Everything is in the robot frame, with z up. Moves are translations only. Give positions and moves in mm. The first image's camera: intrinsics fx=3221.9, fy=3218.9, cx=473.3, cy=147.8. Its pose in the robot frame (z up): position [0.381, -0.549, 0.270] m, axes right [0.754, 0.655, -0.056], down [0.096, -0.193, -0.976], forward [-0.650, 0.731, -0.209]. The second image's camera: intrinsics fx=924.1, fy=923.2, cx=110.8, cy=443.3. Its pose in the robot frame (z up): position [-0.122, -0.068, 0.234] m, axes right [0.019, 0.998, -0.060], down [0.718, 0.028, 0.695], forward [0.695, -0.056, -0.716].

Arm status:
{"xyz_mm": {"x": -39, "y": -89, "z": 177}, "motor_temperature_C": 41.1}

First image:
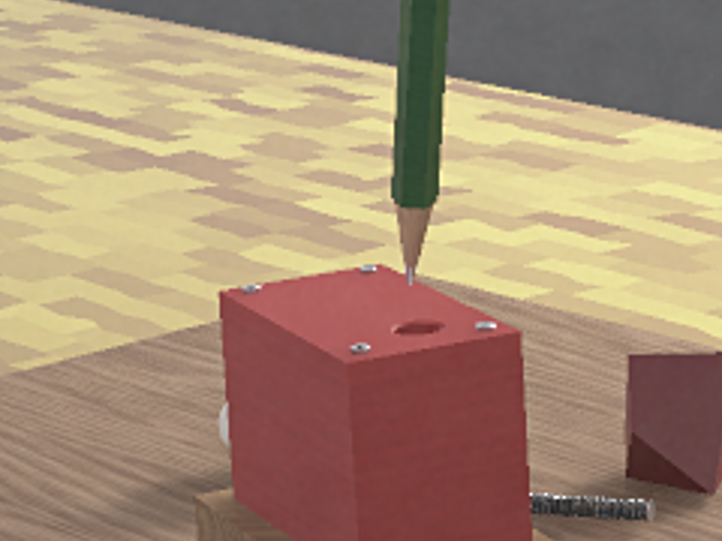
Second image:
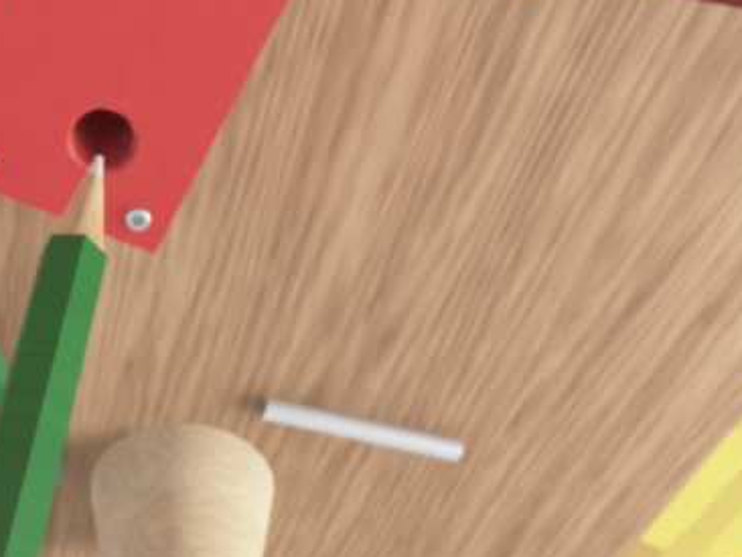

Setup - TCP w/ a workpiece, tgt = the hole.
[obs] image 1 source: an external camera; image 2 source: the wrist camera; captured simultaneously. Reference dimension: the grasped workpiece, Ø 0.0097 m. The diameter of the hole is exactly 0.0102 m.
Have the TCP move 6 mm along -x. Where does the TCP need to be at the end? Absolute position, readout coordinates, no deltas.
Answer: {"x": -45, "y": -89, "z": 177}

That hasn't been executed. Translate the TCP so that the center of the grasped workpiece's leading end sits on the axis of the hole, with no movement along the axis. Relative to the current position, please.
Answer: {"x": 2, "y": 0, "z": 0}

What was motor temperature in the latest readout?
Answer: 41.1 C
